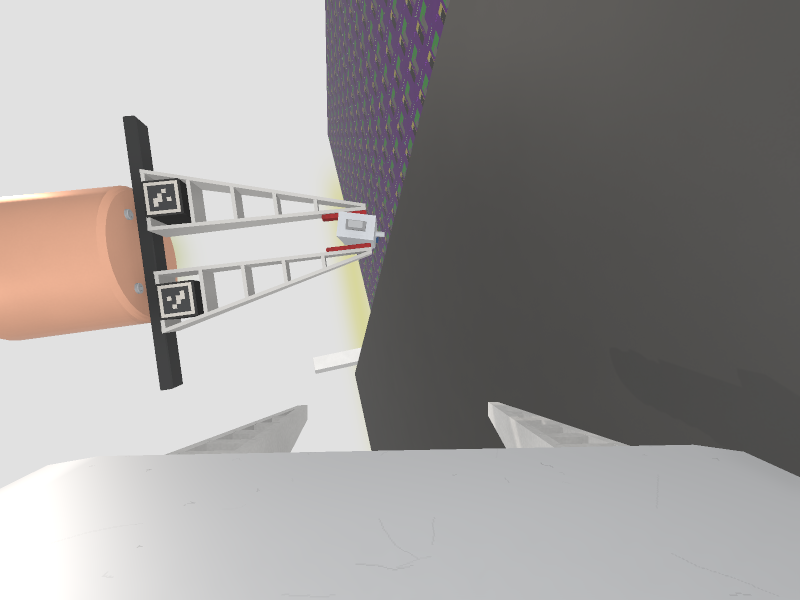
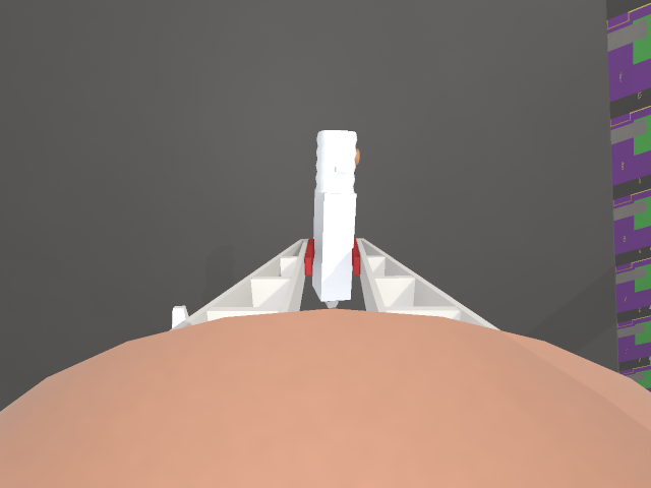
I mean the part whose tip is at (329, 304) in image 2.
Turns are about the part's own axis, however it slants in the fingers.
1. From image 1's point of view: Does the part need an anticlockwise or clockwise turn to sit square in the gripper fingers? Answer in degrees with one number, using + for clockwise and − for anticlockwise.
-14.0
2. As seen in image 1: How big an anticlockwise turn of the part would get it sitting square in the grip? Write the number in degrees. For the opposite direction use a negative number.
+14.0
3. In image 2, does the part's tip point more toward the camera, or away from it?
Away
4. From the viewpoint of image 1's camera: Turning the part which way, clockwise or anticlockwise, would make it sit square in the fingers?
Anticlockwise
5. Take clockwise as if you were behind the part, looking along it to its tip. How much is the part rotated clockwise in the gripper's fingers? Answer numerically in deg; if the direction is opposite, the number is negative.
-14.0
